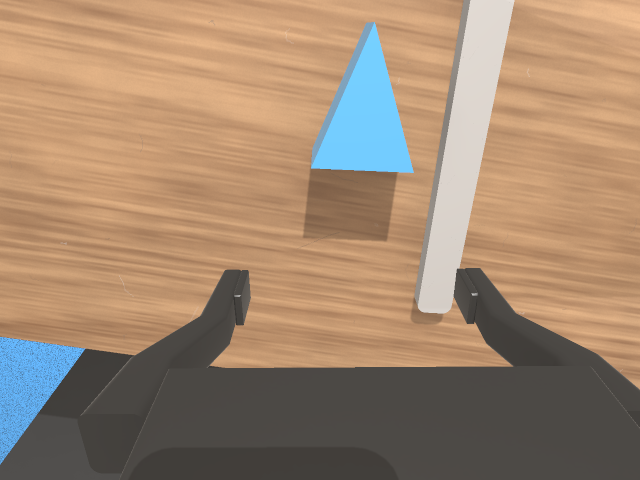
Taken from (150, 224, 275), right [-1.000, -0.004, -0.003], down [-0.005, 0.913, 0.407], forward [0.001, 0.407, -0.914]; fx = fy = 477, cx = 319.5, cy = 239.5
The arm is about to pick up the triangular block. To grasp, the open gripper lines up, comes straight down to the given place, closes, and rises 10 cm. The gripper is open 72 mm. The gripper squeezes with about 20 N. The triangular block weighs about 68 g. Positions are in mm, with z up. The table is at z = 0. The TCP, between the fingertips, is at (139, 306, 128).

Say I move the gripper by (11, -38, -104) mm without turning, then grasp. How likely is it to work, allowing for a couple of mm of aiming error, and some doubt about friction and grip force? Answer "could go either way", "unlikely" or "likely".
unlikely
